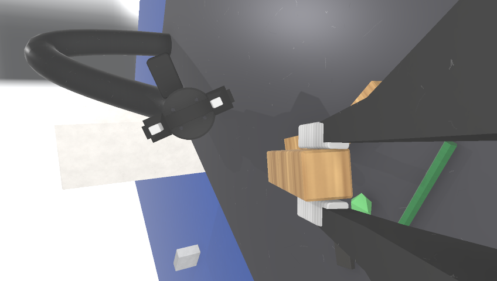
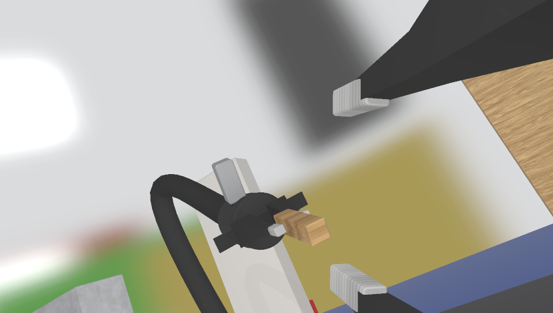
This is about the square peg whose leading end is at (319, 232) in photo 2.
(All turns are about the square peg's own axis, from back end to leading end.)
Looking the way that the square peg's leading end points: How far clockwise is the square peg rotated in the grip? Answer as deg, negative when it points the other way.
-4
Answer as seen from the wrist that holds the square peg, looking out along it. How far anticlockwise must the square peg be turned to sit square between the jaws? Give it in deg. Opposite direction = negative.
-4
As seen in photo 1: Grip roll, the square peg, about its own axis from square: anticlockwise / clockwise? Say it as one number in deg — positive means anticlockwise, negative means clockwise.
4
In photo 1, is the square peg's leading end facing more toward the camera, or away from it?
Away
